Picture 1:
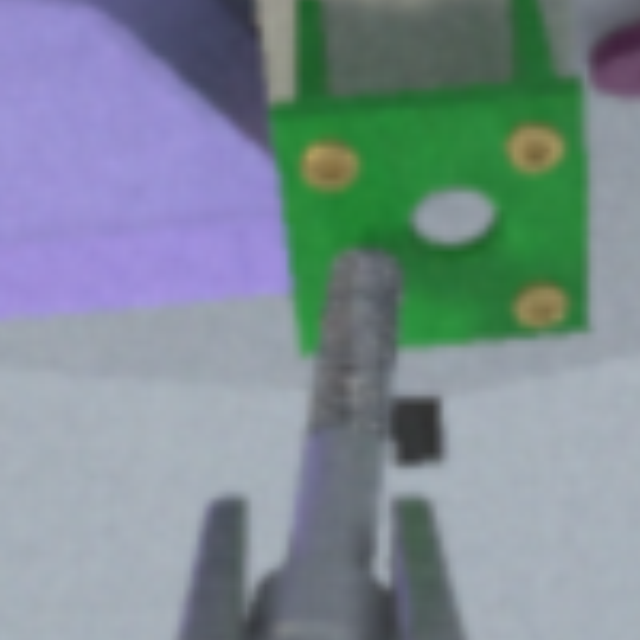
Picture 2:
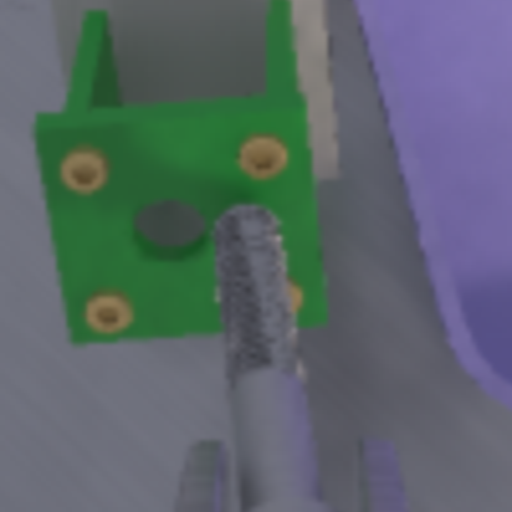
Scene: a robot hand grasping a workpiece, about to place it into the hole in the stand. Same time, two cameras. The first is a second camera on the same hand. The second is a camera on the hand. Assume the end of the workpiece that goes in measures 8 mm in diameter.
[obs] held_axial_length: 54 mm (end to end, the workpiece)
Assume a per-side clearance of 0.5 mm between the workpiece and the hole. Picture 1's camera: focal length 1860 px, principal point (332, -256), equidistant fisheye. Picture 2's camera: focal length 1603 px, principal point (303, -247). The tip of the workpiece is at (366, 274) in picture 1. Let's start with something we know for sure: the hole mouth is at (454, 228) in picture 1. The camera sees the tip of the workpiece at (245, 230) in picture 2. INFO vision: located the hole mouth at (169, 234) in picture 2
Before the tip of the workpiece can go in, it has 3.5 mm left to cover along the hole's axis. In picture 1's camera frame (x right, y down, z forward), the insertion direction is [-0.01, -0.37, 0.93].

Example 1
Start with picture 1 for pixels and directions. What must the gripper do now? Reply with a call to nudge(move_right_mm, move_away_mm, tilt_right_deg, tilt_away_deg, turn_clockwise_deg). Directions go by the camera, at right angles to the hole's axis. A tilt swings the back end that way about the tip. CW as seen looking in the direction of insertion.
nudge(9.5, -2.5, 6, 0, 0)

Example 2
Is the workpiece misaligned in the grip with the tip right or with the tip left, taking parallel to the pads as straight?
right

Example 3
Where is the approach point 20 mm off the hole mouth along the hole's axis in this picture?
(468, 350)

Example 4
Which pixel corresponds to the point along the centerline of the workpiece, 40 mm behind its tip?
(331, 555)

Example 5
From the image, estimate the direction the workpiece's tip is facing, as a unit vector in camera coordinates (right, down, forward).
[0.09, -0.38, 0.92]

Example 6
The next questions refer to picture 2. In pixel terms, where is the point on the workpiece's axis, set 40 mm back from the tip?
(281, 498)

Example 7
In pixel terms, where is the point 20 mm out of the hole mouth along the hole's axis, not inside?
(157, 354)

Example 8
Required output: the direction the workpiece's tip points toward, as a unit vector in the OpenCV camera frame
[-0.12, -0.35, 0.93]

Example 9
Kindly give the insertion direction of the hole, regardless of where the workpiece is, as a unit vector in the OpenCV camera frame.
[-0.01, -0.37, 0.93]

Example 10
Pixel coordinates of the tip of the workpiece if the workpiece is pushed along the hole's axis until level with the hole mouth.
(246, 211)

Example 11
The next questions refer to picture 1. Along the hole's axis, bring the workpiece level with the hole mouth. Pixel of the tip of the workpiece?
(365, 253)
